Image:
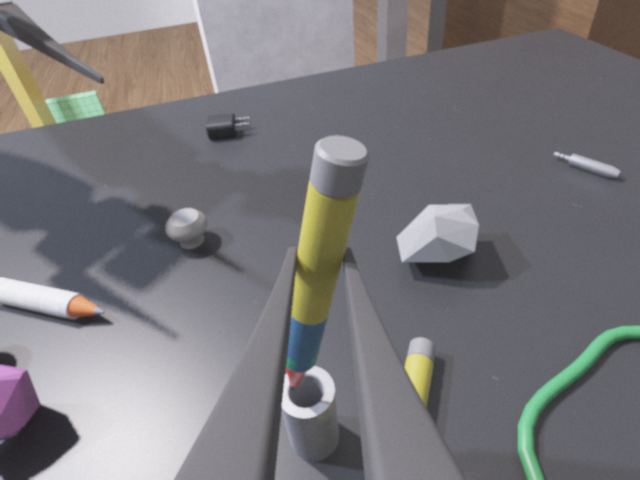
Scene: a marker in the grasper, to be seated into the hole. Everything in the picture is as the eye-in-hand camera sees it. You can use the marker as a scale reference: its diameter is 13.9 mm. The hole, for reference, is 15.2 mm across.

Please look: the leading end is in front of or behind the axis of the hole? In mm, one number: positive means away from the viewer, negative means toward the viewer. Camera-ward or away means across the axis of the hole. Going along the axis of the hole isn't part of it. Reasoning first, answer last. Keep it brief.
Leading end at (292, 389), hole at (306, 390)
Gap along the axis ≈ 3.5 mm
Pushed straight in, it lands at (293, 394)
Its miss has a component of 0.6 px toward the viewer
Scale that way ≈ 2.15 px/mm
Offset = 0.6 / 2.15 = 0.3 mm
So: -0.3

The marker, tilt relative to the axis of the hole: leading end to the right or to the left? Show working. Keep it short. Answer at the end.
Leading end at (292, 389)
50 mm back along its center line: (308, 313)
If it were straight, that would be at (274, 314)
The difference has a component of 32.7 px to the right
At about 2.92 px/mm, that's 32.7 / 2.92 = 11.2 mm
Its top leans asin(11.2 / 50) = 13° that way, so its leading end points to the left
So: Left

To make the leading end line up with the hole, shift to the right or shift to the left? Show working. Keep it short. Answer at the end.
Leading end at (292, 389), hole at (306, 390)
Gap along the axis ≈ 3.5 mm
Pushed straight in, it lands at (293, 394)
Its miss has a component of 13.6 px to the left
Scale that way ≈ 2.37 px/mm
Offset = 13.6 / 2.37 = 5.7 mm
So: Right
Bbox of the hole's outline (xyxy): [288, 374, 323, 407]
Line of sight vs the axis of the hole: 30°
